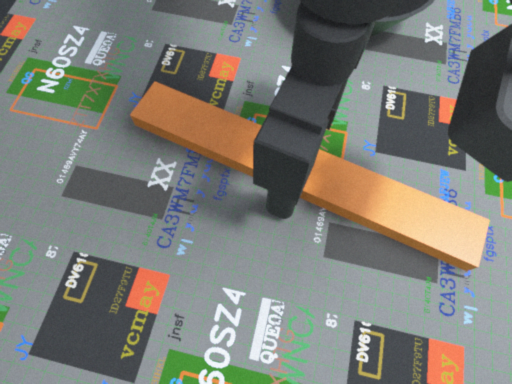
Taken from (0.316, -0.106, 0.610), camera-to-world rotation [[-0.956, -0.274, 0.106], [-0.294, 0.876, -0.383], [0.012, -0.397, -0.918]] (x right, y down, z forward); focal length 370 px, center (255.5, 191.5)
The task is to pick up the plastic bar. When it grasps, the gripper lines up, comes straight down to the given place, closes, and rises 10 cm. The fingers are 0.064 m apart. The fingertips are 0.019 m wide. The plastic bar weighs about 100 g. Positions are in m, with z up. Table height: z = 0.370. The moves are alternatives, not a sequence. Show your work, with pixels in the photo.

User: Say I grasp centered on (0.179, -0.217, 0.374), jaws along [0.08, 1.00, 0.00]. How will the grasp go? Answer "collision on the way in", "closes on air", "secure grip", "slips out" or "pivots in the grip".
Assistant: Open fingertips: (493, 289) and (505, 201)
Their height above the table: 0.004 m
Way in: clear.
Between the pads: nothing. They close 0.004 m to the side of it.
Answer: closes on air

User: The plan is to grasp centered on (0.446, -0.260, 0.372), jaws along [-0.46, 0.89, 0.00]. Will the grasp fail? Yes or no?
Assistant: Open fingertips: (149, 64) and (155, 129)
Their height above the table: 0.002 m
Way in: a finger hits the plastic bar at (160, 120).
Answer: Yes

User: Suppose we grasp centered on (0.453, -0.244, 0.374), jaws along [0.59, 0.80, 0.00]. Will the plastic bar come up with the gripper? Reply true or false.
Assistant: Open fingertips: (95, 128) and (169, 87)
Their height above the table: 0.004 m
Way in: clear.
The fingers overlap it by 0.009 m from their tips.
They meet a corner or a slope.
That's too steep for friction to hold.
Answer: false
